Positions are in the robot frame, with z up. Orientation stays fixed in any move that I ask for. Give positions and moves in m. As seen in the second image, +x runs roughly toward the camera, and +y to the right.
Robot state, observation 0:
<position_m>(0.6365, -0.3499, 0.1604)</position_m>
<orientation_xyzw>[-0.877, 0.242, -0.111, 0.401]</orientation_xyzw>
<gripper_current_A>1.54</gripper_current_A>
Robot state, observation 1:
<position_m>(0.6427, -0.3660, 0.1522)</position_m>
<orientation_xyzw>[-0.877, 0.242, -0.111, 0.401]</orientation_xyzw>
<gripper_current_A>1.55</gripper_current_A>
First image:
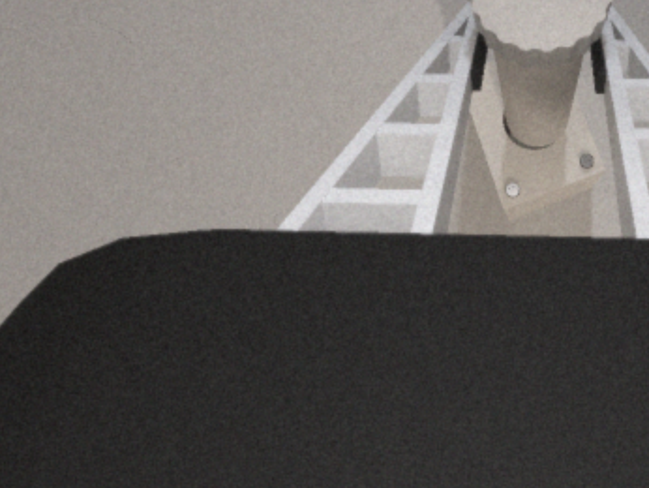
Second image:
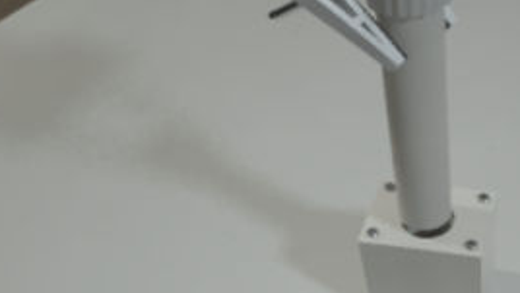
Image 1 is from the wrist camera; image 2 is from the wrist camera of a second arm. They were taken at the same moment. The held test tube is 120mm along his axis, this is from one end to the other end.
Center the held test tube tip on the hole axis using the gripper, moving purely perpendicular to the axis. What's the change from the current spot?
(-0.0010, 0.0009, 0.0000)

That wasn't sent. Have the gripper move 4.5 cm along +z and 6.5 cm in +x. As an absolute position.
(0.7077, -0.3660, 0.1972)
